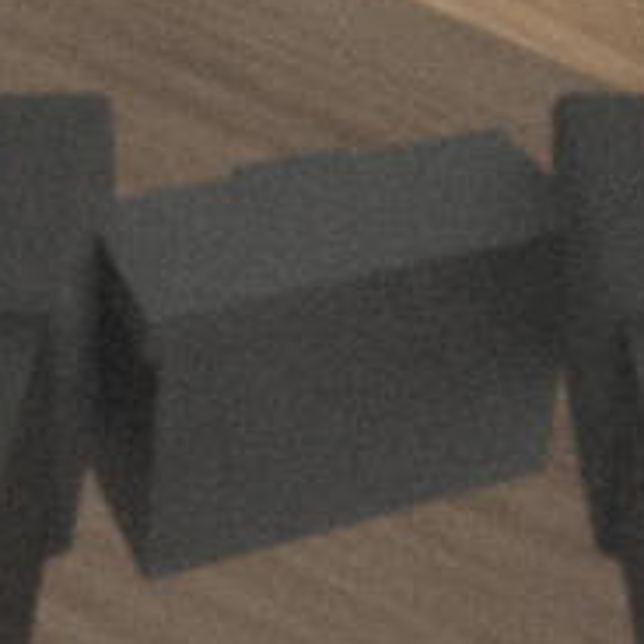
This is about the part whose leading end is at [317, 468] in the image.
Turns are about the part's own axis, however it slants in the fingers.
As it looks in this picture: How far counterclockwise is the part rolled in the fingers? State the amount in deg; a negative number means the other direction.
25

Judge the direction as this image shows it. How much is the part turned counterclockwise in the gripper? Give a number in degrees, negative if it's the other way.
25

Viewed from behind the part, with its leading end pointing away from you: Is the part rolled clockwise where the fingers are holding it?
no
